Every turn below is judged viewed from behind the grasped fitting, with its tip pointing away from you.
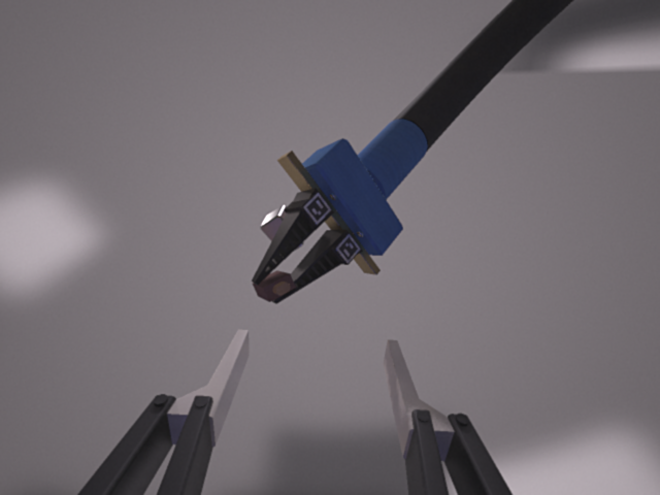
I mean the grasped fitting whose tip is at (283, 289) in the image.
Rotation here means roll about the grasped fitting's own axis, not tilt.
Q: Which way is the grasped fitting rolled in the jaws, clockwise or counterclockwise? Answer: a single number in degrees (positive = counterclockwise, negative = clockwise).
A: 19
